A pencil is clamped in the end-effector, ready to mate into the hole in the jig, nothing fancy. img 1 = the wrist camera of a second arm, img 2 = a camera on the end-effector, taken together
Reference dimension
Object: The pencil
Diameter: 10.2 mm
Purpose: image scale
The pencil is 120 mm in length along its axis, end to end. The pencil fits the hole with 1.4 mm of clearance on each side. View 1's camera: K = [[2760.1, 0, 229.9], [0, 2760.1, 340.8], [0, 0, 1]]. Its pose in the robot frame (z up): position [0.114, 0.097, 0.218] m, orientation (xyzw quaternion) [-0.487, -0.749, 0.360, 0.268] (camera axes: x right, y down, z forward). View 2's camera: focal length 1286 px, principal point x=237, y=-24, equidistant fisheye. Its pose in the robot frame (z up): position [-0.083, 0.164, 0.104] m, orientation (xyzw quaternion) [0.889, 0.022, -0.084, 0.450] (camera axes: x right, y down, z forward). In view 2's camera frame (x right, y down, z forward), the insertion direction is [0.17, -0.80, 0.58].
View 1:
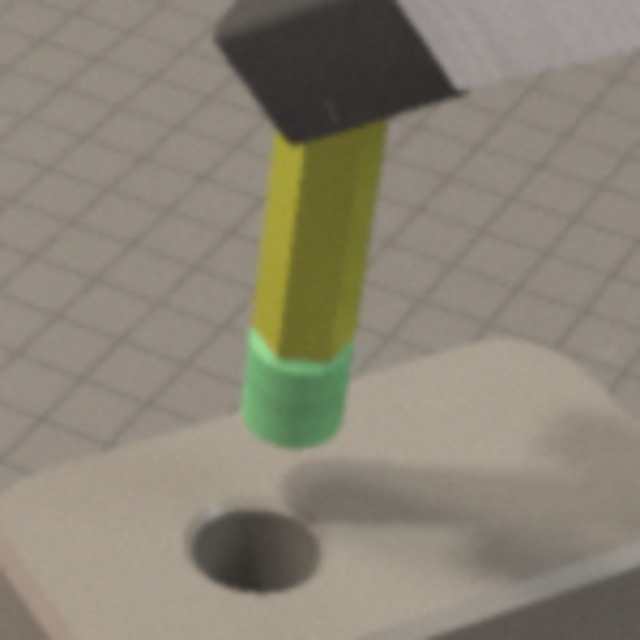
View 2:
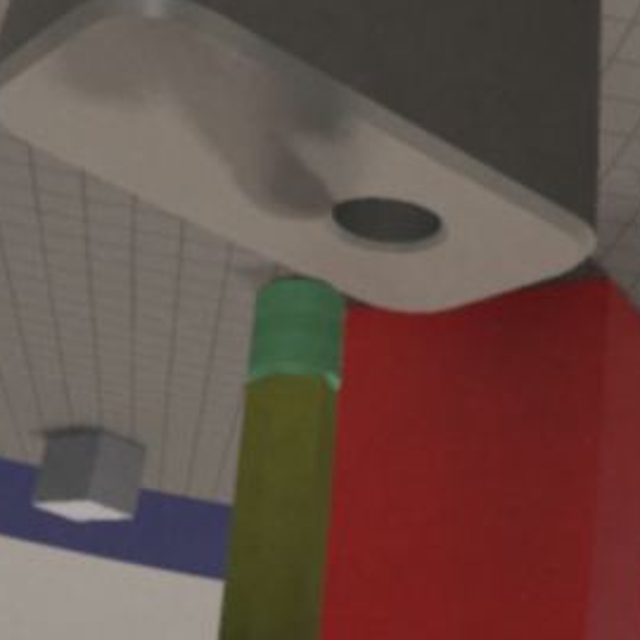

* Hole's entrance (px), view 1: x=257, y=544
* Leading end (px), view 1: x=291, y=420
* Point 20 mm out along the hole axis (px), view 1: x=268, y=384
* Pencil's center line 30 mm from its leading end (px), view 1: x=323, y=185
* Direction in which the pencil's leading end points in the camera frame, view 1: [-0.08, 0.74, 0.67]
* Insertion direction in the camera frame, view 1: [-0.05, 0.80, 0.60]
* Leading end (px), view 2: x=301, y=291
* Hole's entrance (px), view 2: x=385, y=226
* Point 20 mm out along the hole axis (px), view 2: x=363, y=388
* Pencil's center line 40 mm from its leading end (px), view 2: x=268, y=638
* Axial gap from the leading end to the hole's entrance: 9.4 mm
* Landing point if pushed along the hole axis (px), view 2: x=312, y=218
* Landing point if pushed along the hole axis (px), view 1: x=285, y=493
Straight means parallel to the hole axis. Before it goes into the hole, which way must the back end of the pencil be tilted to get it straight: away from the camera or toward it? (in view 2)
The back end must be tilted 4° away from the camera.
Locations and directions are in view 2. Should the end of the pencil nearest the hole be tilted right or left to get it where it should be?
right
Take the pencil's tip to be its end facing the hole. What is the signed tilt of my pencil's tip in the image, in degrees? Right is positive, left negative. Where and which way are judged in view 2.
-4°
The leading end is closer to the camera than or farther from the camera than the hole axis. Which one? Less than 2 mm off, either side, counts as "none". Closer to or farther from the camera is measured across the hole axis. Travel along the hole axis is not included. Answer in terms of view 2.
none
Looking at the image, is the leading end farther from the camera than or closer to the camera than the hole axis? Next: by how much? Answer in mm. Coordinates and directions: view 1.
Farther, 8.2 mm
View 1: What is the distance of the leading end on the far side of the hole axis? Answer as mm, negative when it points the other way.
8.2
